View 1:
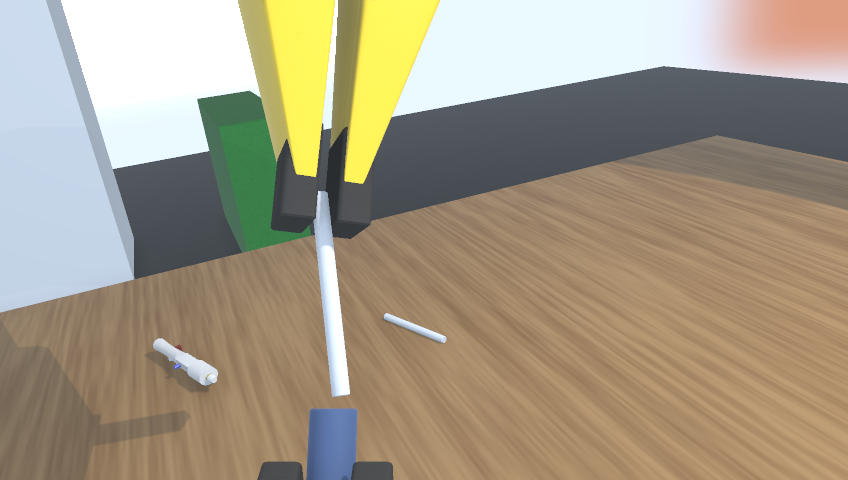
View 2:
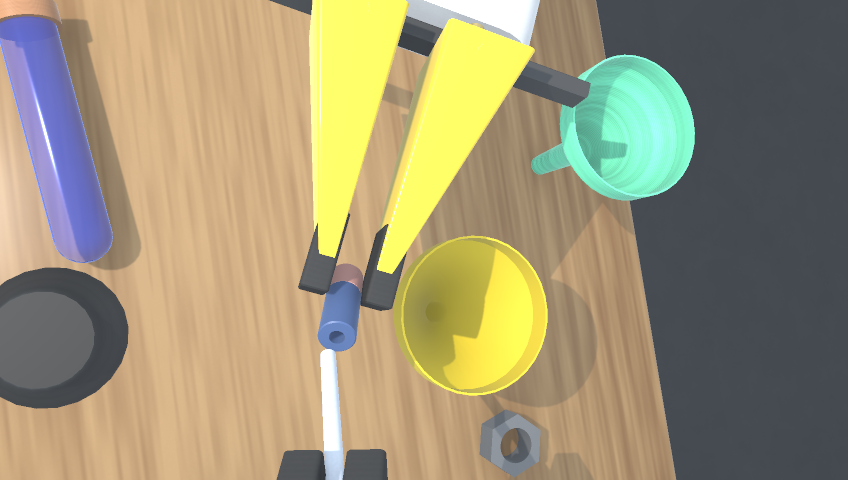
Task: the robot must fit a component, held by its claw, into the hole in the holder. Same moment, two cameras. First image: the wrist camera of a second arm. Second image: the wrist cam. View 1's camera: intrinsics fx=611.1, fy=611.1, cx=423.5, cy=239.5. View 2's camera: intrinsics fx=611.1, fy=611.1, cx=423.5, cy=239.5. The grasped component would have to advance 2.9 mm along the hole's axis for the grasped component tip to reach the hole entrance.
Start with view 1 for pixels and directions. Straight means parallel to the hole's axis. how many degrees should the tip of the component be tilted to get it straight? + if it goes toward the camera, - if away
+1.6°
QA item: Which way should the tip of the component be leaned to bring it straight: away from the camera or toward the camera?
The tip should be leaned 1.6° toward the camera.
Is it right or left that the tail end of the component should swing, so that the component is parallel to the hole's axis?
Right
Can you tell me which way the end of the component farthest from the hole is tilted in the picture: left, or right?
Left
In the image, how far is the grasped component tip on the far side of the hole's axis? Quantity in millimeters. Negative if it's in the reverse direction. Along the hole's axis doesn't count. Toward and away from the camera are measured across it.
4.3
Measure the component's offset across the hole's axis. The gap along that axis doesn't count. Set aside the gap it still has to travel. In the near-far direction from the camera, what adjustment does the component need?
Move it nearer the camera.
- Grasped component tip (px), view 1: [341, 395]
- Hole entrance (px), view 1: [333, 408]
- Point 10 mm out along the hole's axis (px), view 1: [335, 364]
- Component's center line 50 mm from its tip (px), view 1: [319, 197]
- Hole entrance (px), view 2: [336, 337]
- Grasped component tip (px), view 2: [328, 354]
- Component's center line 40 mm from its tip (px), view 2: [334, 468]
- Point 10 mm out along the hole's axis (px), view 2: [333, 360]
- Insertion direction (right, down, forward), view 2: [-0.02, -0.49, 0.87]
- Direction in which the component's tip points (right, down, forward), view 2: [-0.17, -0.48, 0.86]
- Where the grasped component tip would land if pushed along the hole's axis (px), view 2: [329, 348]
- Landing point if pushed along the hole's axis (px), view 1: [340, 408]
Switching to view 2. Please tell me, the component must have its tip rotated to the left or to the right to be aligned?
To the right.
